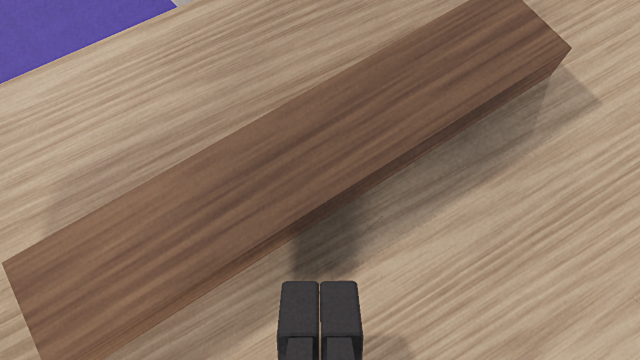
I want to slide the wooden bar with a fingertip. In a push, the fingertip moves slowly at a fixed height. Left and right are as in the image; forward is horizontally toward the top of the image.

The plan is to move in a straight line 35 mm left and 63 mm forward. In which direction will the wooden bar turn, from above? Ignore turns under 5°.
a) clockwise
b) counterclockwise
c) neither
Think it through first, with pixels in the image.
The push goes from [319, 299] to [204, 88].
In the image, it goes mostly up.
The center of mass is at [313, 156].
The push's line passes left of the center of mass.
Pushing up, left of the center of mass, turns it clockwise.
Answer: a

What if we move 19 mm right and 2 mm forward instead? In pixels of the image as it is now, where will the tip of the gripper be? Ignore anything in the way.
[394, 292]
